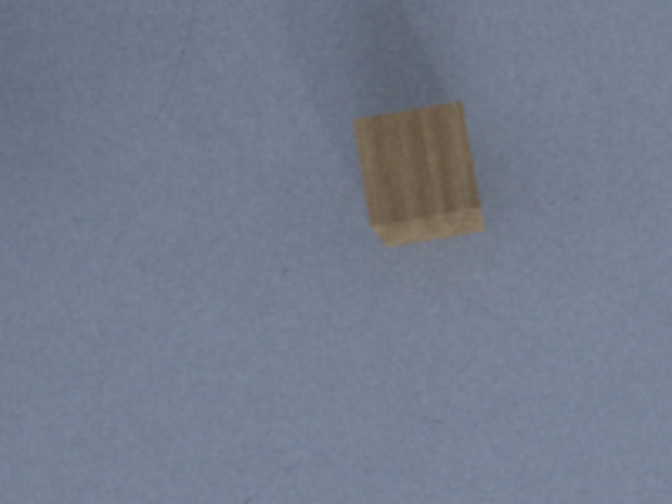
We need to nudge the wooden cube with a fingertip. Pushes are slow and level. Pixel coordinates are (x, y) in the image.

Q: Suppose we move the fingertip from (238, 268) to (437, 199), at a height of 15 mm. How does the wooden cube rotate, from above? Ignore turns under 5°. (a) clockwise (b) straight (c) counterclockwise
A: c
